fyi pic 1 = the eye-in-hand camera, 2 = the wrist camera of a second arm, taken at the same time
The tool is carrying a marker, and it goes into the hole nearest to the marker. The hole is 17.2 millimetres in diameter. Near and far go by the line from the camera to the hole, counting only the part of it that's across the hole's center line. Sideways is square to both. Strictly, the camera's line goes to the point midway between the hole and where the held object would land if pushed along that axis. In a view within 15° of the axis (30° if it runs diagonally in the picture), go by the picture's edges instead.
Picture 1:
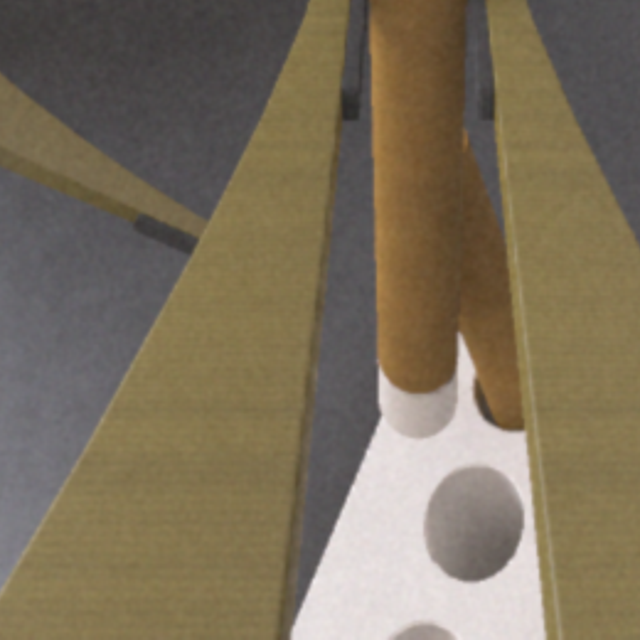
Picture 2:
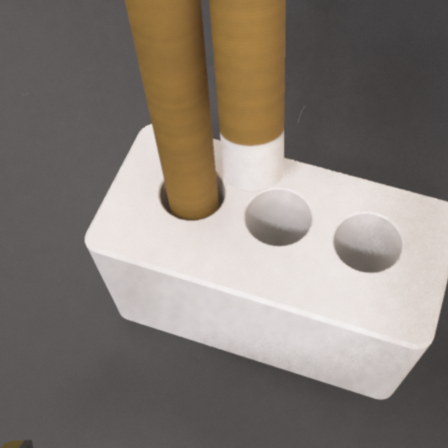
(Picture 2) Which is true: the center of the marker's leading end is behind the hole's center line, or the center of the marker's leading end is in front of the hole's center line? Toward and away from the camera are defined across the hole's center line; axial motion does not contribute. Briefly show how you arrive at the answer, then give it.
Picture 2: leading end at (253, 175), hole at (278, 216)
Picture 1: leading end at (418, 401), hole at (474, 519)
Let g be the gap along the axis, d the offset away from picture 2's camera, and s the offset to the right in picture 2
s ≈ -6.2 mm
In picture 2 it looks 8.3 mm out along the axis: 0.56 g + 0.83 d + 0.03 s = 8.3
In picture 1 it looks 17.7 mm out along the axis: 0.51 g - 0.45 d - 0.73 s = 17.7
Solving: g = 21.8 mm, d = -4.5 mm
So: in front
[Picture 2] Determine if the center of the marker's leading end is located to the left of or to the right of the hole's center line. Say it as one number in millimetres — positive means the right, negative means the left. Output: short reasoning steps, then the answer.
Leading end at (253, 175), hole at (278, 216)
Gap along the axis ≈ 21.7 mm
Pushed straight in, it lands at (253, 230)
Its miss has a component of 24.6 px to the left
Scale that way ≈ 3.94 px/mm
Offset = 24.6 / 3.94 = 6.2 mm
So: -6.2
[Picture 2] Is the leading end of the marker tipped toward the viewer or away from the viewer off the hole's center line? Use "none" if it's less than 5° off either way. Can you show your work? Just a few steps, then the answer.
Leading end at (253, 175)
30 mm back along its center line: (248, 35)
If it were straight, that would be at (254, 64)
The difference has a component of 34.5 px away from the viewer
At about 4.18 px/mm, that's 34.5 / 4.18 = 8.3 mm
Its top leans asin(8.3 / 30) = 16° that way, so its leading end points toward the viewer
So: toward
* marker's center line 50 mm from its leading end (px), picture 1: (418, 177)
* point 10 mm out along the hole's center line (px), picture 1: (458, 484)
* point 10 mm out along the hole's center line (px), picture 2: (280, 192)
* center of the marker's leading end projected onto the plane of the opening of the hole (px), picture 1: (452, 479)
